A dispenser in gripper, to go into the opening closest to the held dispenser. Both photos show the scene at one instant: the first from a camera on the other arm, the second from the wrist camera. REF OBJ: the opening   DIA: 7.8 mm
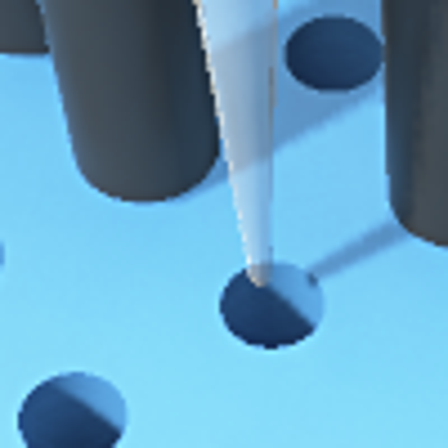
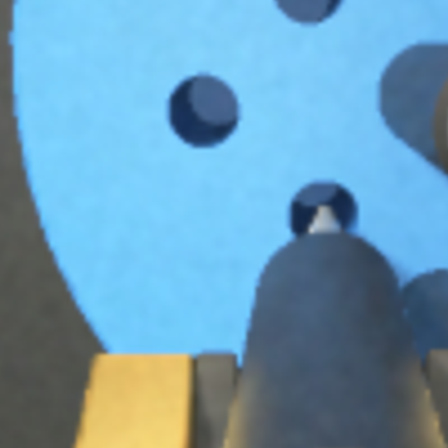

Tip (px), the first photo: [260, 279]
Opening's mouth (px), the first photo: [272, 304]
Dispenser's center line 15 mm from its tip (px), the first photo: [249, 153]
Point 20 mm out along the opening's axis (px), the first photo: [253, 129]
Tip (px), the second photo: [324, 212]
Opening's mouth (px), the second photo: [323, 216]
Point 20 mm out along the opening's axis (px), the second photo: [330, 239]
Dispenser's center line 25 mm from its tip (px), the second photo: [326, 250]
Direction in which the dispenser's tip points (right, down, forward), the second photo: [0.02, -0.26, 0.96]
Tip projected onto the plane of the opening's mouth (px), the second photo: [323, 209]
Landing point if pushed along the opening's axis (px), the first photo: [263, 302]
